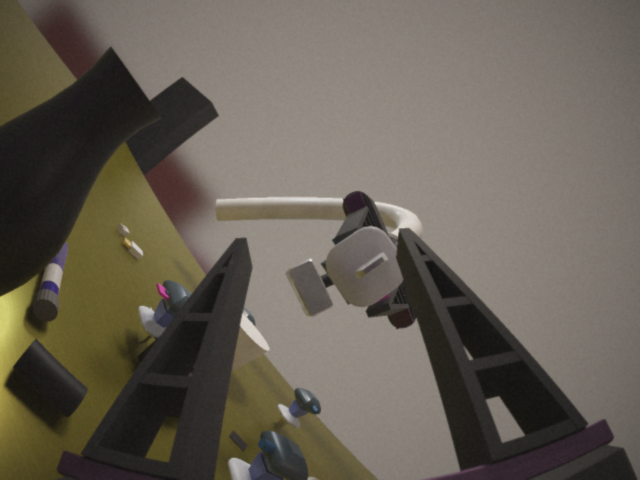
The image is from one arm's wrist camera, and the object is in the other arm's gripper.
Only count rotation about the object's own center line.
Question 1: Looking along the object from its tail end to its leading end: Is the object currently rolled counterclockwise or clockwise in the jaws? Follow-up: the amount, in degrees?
Clockwise, 11 deg
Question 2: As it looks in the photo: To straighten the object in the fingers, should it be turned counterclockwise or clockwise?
Clockwise
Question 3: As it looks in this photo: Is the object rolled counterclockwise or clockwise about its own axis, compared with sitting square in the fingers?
Counterclockwise
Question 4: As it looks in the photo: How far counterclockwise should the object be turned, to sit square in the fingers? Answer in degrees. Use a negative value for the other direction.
-11
